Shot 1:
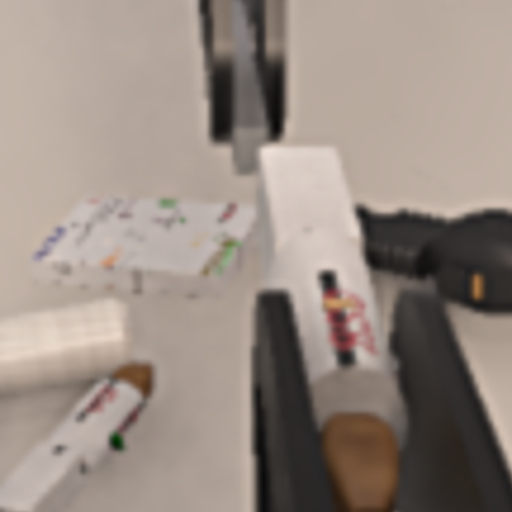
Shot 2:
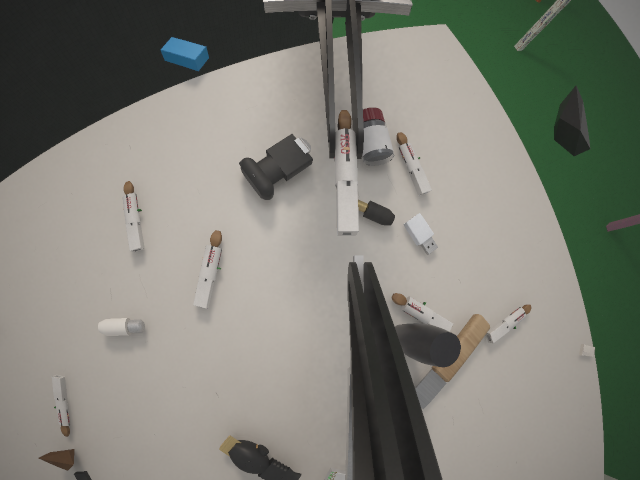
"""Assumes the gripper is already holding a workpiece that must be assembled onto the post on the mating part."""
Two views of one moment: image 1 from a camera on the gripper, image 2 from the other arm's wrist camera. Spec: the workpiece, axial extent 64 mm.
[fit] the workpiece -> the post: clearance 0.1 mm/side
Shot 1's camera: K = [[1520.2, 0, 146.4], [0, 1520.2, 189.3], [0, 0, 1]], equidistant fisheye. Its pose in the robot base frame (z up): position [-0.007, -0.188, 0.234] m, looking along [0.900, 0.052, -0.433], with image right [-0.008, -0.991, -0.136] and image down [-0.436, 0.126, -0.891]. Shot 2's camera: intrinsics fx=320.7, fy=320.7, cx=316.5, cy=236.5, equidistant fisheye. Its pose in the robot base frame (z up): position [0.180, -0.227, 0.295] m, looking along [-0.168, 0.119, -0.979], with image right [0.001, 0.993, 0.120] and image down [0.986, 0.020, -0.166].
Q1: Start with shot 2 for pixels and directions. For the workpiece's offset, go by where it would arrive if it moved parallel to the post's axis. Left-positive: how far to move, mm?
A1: -4.6 mm
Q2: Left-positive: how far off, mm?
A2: 4.6 mm
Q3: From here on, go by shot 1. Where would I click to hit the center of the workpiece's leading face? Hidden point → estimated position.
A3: (296, 190)
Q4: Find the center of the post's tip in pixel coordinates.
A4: (251, 151)
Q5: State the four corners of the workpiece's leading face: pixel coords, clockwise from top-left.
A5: (258, 146), (337, 146), (332, 233), (255, 233)
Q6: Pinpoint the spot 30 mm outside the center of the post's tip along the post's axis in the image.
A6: (271, 267)
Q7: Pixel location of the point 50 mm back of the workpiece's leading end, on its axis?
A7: (348, 432)
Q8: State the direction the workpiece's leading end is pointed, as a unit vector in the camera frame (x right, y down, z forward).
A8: [-0.01, -0.43, 0.90]
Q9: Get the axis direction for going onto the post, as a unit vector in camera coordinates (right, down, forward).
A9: [-0.01, -0.43, 0.90]
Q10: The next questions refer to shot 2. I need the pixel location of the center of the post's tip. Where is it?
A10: (357, 256)
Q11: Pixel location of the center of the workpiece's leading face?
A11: (347, 233)
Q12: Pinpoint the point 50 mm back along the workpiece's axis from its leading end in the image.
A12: (344, 135)
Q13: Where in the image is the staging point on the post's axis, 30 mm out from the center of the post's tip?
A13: (356, 192)
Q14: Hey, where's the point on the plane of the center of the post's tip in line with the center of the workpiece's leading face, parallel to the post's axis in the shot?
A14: (347, 256)
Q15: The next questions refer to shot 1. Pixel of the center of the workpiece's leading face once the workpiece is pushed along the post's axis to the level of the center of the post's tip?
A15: (288, 154)
